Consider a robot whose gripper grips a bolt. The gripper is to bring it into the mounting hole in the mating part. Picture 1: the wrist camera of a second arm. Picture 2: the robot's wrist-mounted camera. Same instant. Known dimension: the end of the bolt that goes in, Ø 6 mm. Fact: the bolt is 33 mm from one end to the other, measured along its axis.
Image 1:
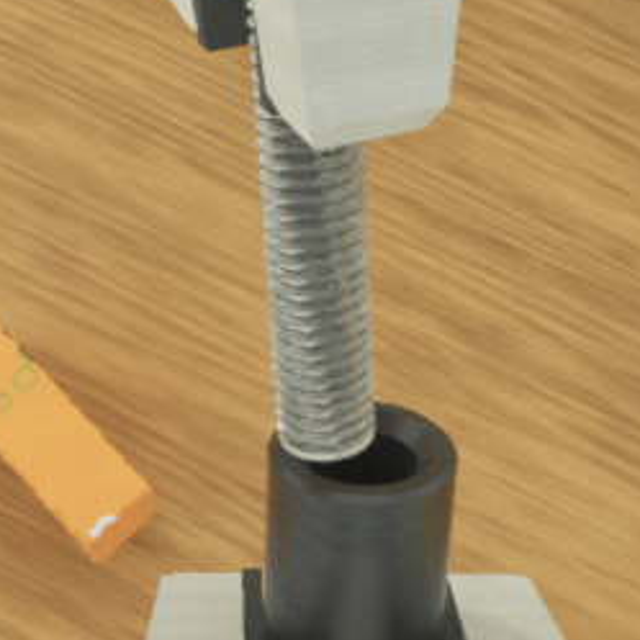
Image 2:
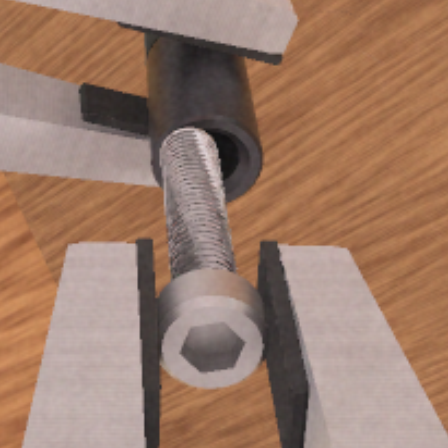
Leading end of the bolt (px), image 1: (326, 435)
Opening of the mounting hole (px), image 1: (362, 445)
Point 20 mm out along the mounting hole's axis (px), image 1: (379, 147)
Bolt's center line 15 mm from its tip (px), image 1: (314, 210)
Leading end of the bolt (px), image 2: (188, 151)
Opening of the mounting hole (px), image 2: (207, 163)
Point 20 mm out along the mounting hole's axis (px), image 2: (222, 283)
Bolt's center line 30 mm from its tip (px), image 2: (209, 324)
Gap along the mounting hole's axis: 2.8 mm
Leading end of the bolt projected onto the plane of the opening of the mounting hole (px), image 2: (187, 136)
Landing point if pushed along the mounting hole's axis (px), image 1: (324, 473)
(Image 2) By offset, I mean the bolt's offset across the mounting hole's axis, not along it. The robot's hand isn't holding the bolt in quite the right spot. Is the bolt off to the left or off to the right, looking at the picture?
It's off to the left.
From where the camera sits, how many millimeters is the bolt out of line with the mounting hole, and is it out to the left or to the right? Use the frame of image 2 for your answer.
1.8 mm, to the left
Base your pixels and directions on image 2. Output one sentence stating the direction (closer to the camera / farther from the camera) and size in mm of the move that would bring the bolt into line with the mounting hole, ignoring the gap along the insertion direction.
Move it 3.7 mm farther from the camera.
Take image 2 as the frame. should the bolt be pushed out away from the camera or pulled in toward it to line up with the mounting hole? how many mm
pushed out away from the camera, 3.7 mm
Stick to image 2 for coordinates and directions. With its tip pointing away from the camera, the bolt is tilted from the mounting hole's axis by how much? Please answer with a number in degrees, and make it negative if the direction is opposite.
5
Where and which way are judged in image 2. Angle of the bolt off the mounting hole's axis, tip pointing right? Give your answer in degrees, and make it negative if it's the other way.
-1
